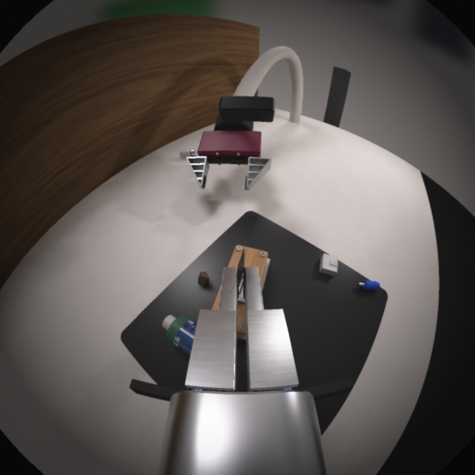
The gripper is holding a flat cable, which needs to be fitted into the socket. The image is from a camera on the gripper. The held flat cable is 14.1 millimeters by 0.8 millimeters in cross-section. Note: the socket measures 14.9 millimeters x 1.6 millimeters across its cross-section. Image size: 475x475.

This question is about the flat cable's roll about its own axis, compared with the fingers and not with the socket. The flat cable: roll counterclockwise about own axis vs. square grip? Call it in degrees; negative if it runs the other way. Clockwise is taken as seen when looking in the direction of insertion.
-18

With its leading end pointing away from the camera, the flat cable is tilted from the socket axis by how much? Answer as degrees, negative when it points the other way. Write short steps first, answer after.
Leading end at (241, 279)
30 mm back along its center line: (241, 264)
If it were straight, that would be at (241, 263)
The difference has a component of 1.6 px towards the camera
At about 1.14 px/mm, that's 1.6 / 1.14 = 1.4 mm
Its top leans asin(1.4 / 30) = 3° that way, so its leading end points away from the camera
Final answer: 3

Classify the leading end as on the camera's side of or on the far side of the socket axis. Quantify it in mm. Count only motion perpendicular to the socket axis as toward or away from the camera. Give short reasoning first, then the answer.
Leading end at (241, 279), socket at (241, 287)
Gap along the axis ≈ 17.9 mm
Pushed straight in, it lands at (241, 287)
Its miss has a component of 0.2 px away from the camera
Scale that way ≈ 0.93 px/mm
Offset = 0.2 / 0.93 = 0.2 mm
Final answer: 0.2 mm to the far side
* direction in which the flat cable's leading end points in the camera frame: [0.02, 0.56, 0.83]
